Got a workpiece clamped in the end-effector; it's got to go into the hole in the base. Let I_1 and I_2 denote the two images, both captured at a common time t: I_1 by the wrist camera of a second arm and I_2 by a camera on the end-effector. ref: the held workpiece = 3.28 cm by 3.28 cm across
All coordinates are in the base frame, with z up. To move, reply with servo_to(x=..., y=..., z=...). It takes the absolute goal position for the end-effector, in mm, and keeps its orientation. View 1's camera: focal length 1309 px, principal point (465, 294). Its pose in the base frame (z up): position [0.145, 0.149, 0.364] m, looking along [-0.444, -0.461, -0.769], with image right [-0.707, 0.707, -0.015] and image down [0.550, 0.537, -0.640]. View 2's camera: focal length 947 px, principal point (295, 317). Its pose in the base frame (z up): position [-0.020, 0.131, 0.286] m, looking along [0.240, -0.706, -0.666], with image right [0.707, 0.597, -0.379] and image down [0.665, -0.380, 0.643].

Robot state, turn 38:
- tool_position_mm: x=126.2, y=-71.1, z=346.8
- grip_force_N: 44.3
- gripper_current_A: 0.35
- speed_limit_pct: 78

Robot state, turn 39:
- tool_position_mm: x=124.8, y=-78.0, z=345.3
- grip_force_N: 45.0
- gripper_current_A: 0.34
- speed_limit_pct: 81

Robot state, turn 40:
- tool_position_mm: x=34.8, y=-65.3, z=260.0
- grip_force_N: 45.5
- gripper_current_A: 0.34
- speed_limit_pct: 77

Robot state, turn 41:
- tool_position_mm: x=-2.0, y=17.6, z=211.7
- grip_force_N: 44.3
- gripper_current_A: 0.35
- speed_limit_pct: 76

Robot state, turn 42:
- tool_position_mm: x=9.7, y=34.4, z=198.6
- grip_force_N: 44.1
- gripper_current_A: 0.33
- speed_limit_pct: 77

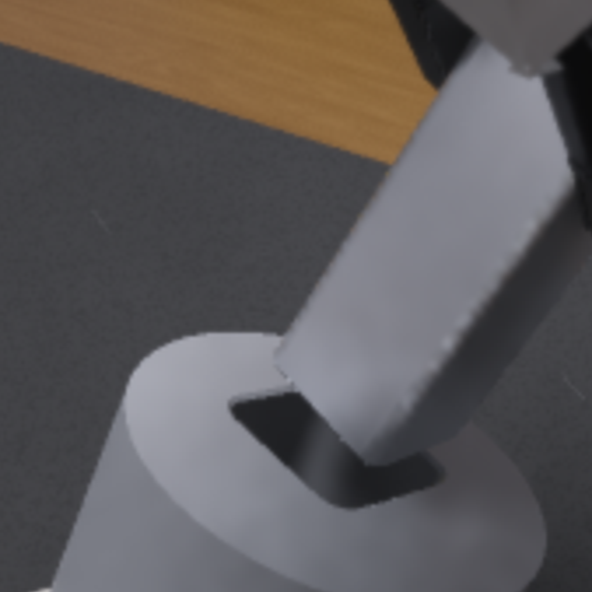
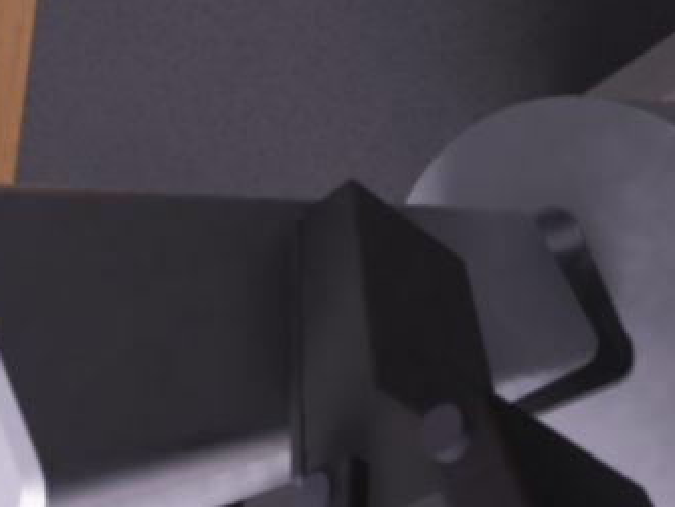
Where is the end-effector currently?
x=9.7, y=34.4, z=198.6
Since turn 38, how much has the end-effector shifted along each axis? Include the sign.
x=-116.5, y=105.5, z=-148.2
